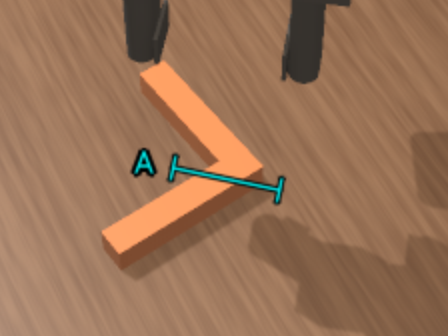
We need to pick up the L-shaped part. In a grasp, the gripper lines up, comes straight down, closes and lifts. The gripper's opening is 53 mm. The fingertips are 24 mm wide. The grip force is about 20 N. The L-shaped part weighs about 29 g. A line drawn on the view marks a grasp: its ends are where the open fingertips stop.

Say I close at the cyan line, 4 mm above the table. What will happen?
It's held firmly, and lifts cleanly.
